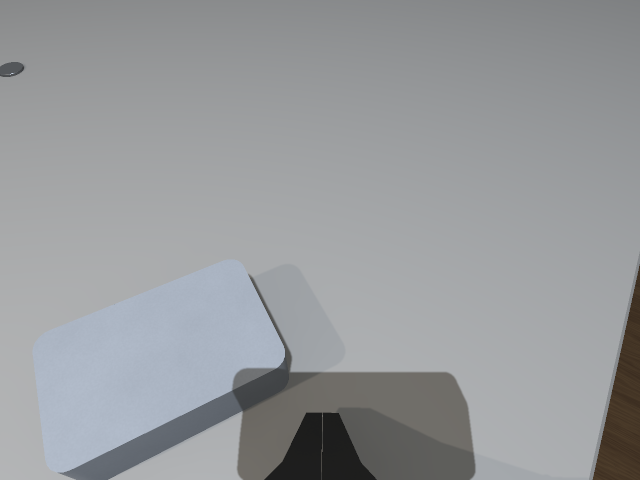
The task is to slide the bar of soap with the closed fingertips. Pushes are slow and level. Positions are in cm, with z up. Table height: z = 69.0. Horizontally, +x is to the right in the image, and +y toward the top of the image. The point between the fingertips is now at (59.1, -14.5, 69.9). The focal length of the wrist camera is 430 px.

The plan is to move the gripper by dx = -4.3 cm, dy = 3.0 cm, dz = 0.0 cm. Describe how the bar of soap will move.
It slides, and turns counterclockwise by about 25° (seen from above).
